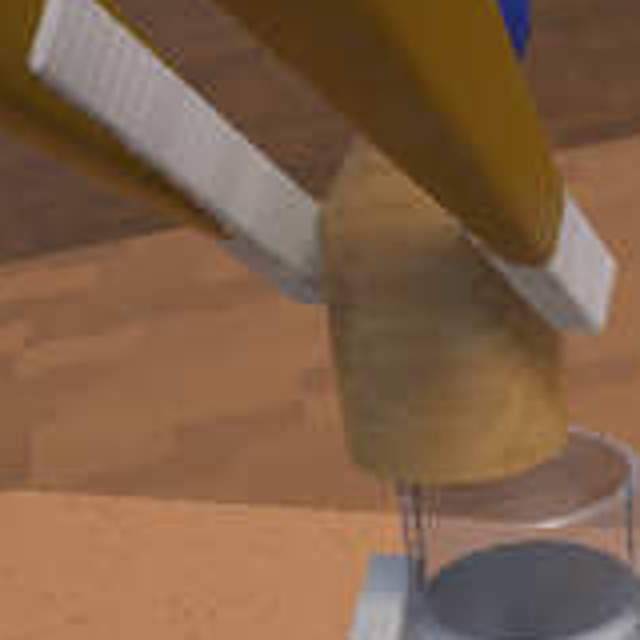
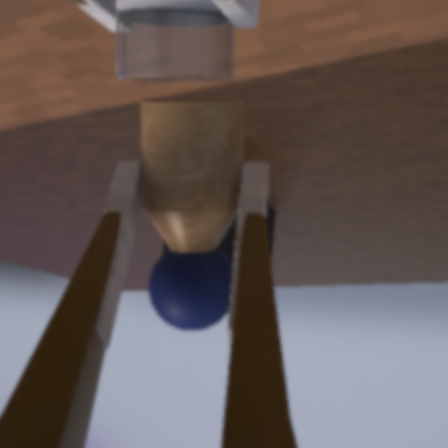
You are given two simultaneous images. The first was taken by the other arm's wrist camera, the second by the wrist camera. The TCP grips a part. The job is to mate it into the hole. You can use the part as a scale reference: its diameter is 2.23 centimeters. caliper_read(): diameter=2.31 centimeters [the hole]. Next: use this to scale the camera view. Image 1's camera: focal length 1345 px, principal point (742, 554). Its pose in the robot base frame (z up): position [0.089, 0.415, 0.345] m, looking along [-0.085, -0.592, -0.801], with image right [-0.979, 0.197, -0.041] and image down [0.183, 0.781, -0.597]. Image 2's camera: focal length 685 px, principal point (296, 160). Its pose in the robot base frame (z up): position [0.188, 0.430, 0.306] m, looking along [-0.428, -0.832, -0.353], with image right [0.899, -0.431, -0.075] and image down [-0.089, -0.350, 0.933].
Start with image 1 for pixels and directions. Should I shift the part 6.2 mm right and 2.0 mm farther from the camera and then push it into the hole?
Yes. It's already straight, so go ahead.
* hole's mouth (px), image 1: (522, 471)
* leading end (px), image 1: (458, 443)
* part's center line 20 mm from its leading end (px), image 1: (440, 251)
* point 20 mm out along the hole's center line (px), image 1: (508, 288)
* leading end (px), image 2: (193, 99)
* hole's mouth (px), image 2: (175, 79)
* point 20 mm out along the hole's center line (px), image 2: (176, 166)
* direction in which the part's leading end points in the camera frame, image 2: [0.01, -1.00, -0.08]
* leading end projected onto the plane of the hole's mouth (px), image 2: (193, 78)
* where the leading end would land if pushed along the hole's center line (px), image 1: (462, 484)
